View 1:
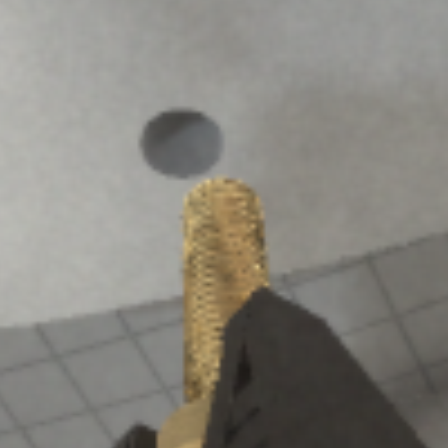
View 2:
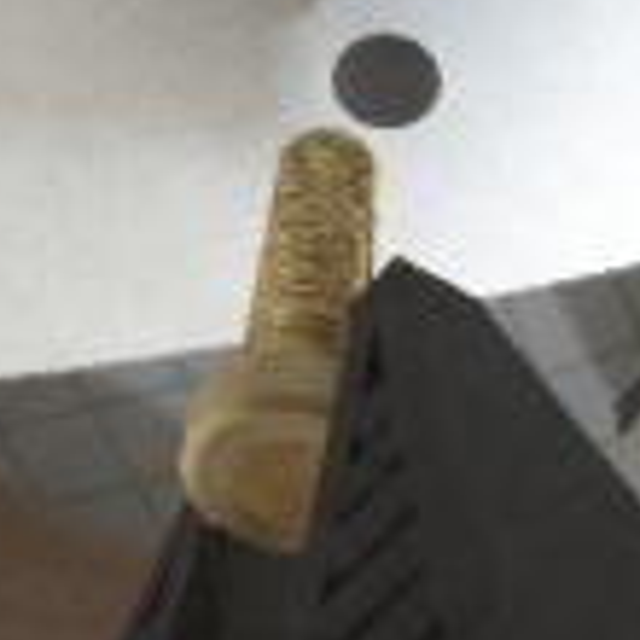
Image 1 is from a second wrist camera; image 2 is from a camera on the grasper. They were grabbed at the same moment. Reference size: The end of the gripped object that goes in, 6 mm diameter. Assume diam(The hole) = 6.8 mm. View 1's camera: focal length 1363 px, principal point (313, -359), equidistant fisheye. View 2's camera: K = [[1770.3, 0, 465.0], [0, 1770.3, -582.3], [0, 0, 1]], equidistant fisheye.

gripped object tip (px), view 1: (221, 207)
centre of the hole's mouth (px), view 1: (181, 144)
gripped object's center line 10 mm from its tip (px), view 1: (226, 292)
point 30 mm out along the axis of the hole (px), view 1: (185, 401)
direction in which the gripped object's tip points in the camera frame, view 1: [-0.09, -0.21, 0.97]
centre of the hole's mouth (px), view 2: (386, 81)
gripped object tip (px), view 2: (329, 170)
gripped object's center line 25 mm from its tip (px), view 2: (294, 432)
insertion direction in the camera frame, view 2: [-0.01, -0.08, 1.00]
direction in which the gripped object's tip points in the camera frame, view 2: [-0.01, -0.08, 1.00]
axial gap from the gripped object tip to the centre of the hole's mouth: 10.1 mm
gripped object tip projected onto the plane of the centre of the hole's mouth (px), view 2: (339, 93)
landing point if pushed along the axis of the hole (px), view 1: (218, 135)
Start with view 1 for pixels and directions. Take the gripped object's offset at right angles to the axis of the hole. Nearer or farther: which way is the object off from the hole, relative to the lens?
Nearer
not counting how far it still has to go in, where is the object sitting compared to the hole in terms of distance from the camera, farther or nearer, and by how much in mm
nearer, 0.8 mm
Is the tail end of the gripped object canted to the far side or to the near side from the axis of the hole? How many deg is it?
0.0°
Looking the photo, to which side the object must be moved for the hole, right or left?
Left
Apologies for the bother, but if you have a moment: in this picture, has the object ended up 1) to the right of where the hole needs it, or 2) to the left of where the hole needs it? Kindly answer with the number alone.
1
